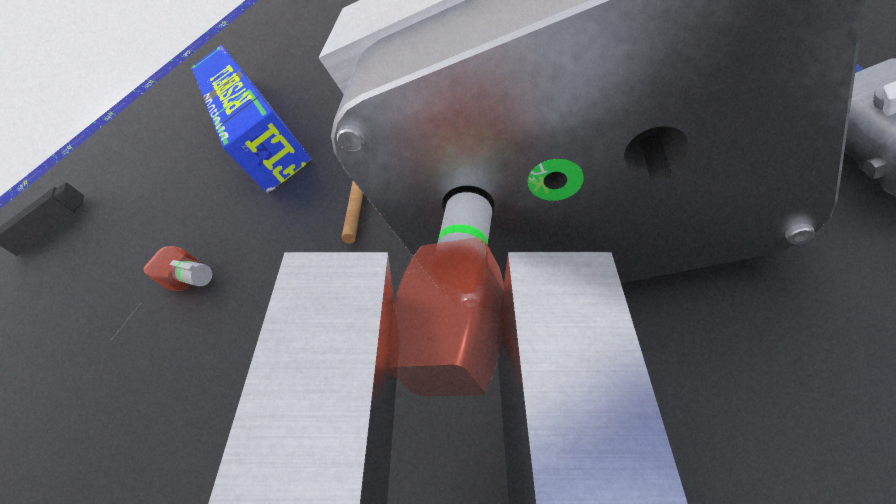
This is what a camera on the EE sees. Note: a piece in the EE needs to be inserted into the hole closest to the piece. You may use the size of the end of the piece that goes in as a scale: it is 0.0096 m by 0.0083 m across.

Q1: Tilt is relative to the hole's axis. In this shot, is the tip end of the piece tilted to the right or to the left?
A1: It's tilted to the right.

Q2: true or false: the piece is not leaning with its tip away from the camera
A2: true
